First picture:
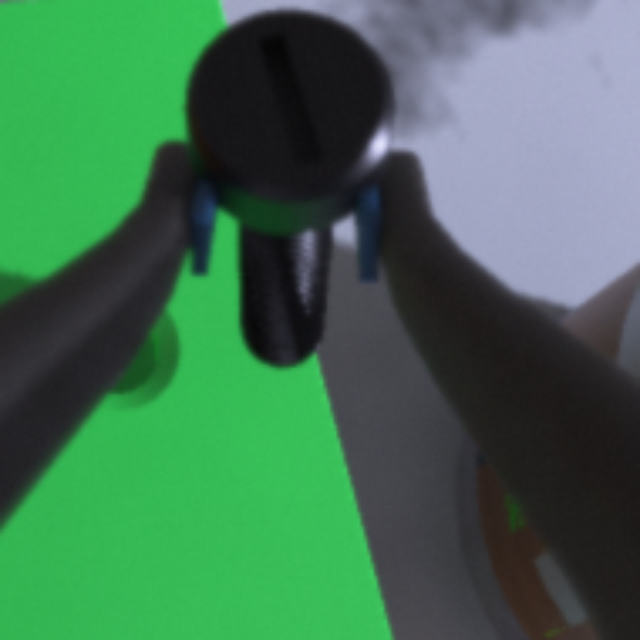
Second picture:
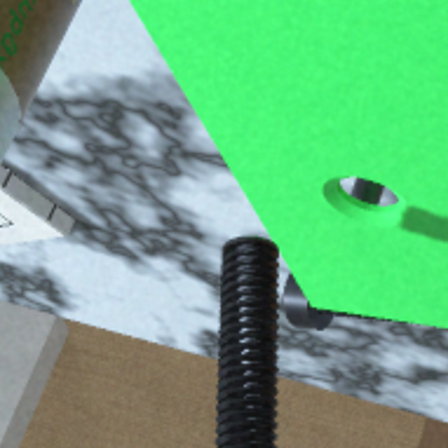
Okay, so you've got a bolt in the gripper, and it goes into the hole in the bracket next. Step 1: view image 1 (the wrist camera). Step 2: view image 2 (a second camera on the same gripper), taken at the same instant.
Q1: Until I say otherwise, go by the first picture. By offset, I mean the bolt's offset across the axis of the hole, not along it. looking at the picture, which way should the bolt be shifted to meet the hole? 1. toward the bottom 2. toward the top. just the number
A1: 2

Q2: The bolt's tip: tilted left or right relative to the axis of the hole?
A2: Right

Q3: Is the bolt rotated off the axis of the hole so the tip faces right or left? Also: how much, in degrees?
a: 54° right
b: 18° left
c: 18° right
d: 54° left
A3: c

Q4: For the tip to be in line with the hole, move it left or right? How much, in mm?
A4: Left, 13 mm

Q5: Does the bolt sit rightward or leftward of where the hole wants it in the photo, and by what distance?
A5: Rightward, 13 mm
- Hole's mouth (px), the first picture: [116, 344]
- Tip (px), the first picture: [282, 328]
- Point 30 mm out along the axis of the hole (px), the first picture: [205, 238]
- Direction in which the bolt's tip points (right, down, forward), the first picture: [0.02, 0.53, 0.85]
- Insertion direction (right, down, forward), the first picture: [-0.28, 0.51, 0.81]
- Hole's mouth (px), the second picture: [366, 201]
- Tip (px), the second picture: [250, 247]
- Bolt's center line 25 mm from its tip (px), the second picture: [246, 427]
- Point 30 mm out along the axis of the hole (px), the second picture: [299, 402]
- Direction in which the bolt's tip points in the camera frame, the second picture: [0.00, -0.85, 0.53]
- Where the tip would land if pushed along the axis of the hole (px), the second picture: [277, 176]
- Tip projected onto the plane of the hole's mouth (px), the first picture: [244, 364]
